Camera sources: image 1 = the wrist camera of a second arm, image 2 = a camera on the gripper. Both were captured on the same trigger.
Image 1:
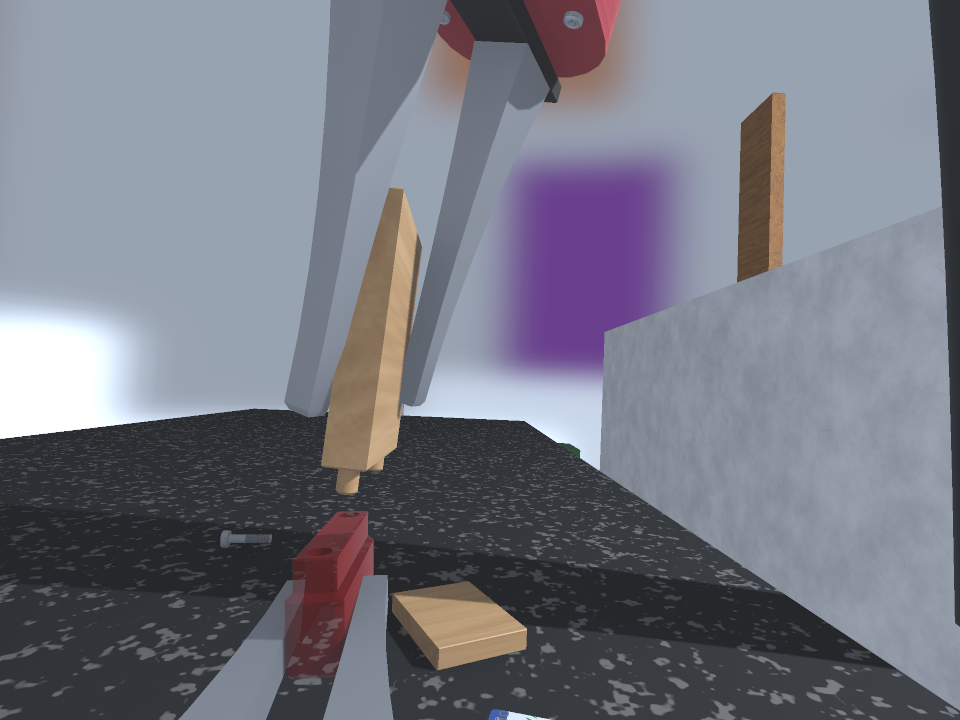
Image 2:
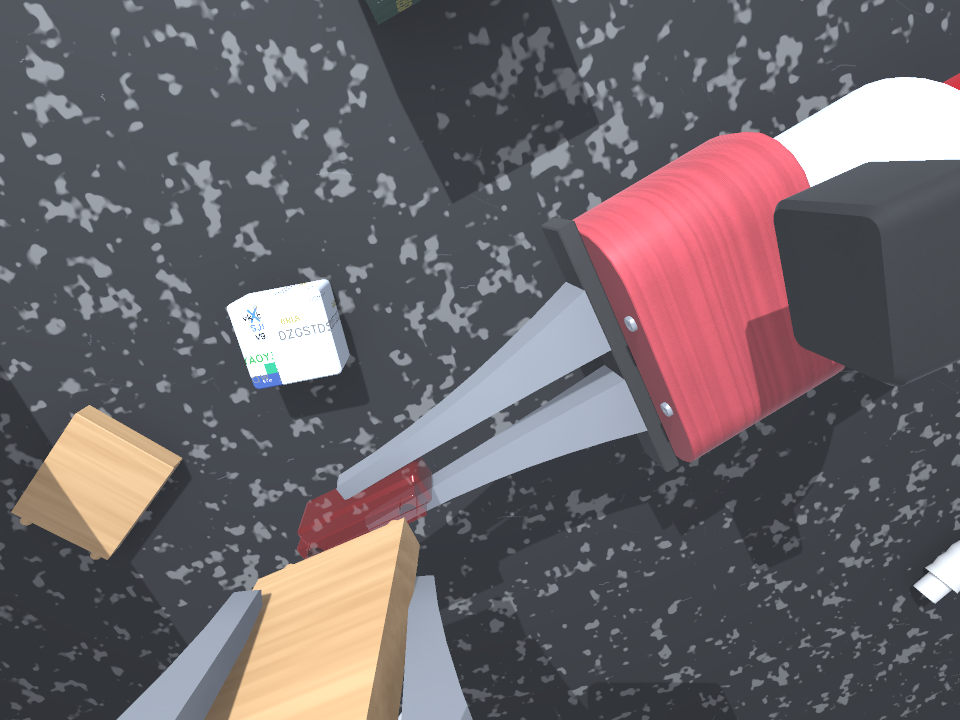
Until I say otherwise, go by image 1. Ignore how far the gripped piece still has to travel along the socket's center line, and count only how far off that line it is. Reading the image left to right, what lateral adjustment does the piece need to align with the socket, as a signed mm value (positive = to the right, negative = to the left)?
-6 mm
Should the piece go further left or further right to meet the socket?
left
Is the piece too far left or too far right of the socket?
right
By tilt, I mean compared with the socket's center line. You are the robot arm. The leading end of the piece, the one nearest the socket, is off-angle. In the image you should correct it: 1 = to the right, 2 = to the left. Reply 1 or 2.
1
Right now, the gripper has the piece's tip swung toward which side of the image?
Left
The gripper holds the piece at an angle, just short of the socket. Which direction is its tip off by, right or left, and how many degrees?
Left, 8 degrees
